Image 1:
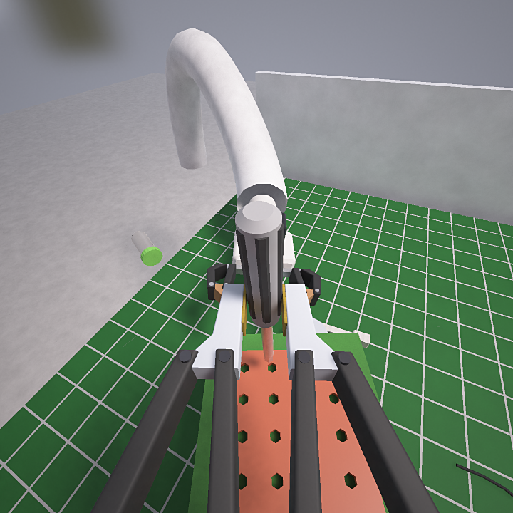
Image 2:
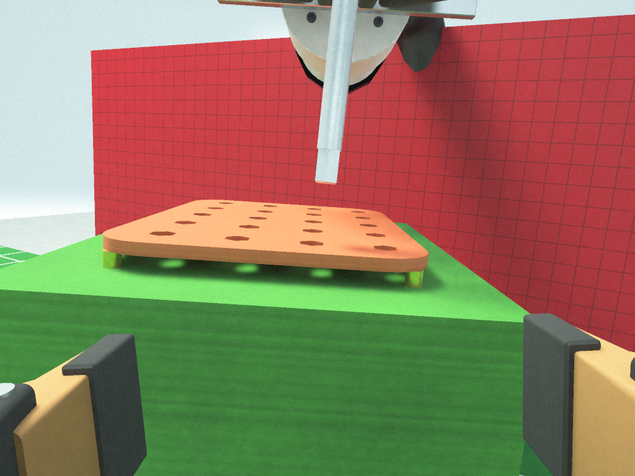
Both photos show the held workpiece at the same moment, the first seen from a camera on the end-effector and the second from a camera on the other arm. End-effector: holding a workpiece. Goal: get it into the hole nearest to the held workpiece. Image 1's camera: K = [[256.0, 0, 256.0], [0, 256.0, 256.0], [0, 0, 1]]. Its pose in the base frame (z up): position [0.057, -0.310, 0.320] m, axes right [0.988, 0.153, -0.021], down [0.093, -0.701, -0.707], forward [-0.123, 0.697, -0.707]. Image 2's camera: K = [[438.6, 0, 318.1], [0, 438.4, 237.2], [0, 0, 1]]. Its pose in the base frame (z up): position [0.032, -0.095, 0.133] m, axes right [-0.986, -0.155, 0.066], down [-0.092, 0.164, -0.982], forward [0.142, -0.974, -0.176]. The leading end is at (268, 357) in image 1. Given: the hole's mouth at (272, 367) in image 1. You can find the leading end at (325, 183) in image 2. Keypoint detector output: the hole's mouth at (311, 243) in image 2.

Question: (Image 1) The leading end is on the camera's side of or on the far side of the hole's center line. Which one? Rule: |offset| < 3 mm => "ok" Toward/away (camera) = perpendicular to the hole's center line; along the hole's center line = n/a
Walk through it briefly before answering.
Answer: Image 1: leading end at (268, 357), hole at (272, 367)
Image 2: leading end at (325, 183), hole at (311, 243)
Let g be the gap along the axis, d the offset away from image 1's camera, and s the offset to the right in image 1
s ≈ -2.9 mm
In image 1 it looks 6.4 mm out along the axis: 0.37 g + 0.93 d + 0.02 s = 6.4
In image 2 it looks 18.1 mm out along the axis: 0.98 g - 0.19 d + 0.02 s = 18.1
Solving: g = 18.5 mm, d = -0.4 mm
So: ok

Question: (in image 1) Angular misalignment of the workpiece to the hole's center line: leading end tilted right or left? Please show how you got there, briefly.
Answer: Leading end at (268, 357)
50 mm back along its center line: (266, 330)
If it were straight, that would be at (269, 324)
The difference has a component of 2.7 px left
At about 1.6 px/mm, that's 2.7 / 1.6 = 1.7 mm
Its tail end leans asin(1.7 / 50) = 2° that way, so its leading end points right
So: right

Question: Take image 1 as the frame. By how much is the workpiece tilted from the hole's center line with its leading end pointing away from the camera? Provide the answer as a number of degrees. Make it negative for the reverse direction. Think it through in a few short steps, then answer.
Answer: Leading end at (268, 357)
50 mm back along its center line: (266, 330)
If it were straight, that would be at (269, 324)
The difference has a component of 6.2 px towards the camera
At about 1.44 px/mm, that's 6.2 / 1.44 = 4.3 mm
Its tail end leans asin(4.3 / 50) = 5° that way, so its leading end points away from the camera
So: 5

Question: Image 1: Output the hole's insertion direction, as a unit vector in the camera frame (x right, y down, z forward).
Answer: [0.02, 0.71, 0.71]

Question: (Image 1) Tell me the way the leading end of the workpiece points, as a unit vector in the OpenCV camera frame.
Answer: [0.06, 0.65, 0.76]

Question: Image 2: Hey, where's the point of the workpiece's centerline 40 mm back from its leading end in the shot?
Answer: (340, 46)

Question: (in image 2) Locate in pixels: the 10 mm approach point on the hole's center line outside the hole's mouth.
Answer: (313, 210)

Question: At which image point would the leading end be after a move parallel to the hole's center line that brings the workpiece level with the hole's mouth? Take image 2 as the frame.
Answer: (321, 243)

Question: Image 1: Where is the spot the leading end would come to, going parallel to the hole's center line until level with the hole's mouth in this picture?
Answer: (268, 367)

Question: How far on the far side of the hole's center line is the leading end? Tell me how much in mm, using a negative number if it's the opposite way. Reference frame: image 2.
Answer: 0.1

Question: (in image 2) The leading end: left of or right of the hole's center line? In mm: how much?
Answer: right, 3.0 mm
